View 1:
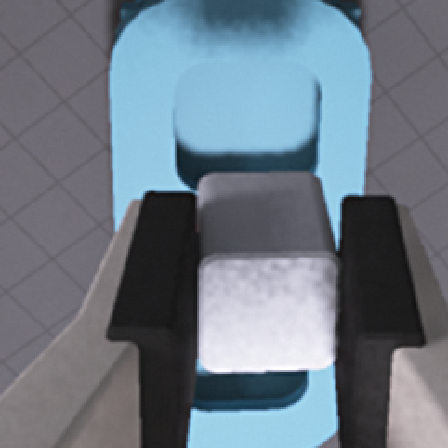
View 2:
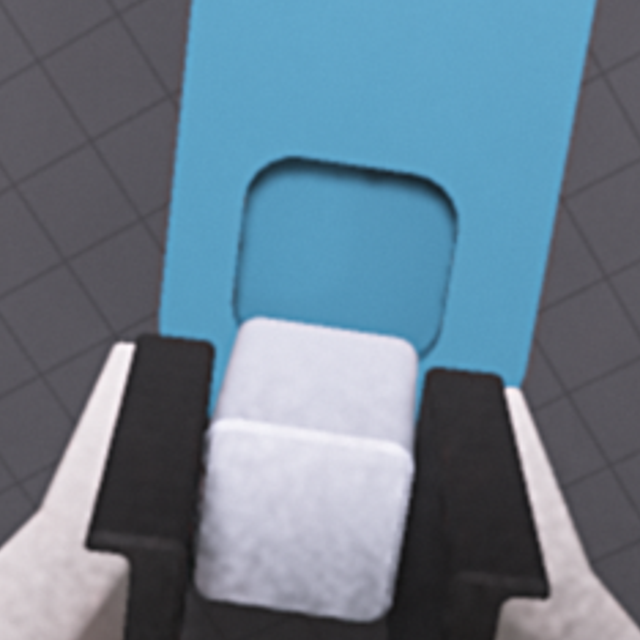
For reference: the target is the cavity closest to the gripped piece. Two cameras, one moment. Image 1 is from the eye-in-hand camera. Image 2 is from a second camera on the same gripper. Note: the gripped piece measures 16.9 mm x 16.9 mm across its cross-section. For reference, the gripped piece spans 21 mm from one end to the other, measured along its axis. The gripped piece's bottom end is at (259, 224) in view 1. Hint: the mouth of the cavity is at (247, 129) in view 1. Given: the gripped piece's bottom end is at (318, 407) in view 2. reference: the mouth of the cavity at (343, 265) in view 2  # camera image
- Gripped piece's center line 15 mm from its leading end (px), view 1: (266, 285)
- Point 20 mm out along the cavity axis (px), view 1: (253, 186)
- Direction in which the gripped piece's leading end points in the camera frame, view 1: [-0.08, -0.38, 0.92]
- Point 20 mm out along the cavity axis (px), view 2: (330, 336)
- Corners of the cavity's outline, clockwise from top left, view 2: (249, 148), (466, 180), (433, 377), (226, 346)
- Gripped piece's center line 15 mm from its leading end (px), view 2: (305, 486)
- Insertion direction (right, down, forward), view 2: [0.07, -0.32, 0.95]
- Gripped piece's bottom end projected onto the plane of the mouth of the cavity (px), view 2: (341, 275)
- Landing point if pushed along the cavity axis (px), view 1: (247, 122)
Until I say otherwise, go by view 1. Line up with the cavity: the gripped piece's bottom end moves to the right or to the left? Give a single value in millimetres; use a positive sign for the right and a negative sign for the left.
-0.2
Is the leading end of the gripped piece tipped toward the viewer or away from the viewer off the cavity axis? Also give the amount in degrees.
0°
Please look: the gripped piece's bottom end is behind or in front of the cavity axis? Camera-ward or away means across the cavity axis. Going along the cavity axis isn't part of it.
In front
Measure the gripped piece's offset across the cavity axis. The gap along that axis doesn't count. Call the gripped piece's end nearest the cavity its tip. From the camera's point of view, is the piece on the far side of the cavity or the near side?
The near side
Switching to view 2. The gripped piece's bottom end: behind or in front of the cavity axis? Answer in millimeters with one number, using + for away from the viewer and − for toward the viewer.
1.2
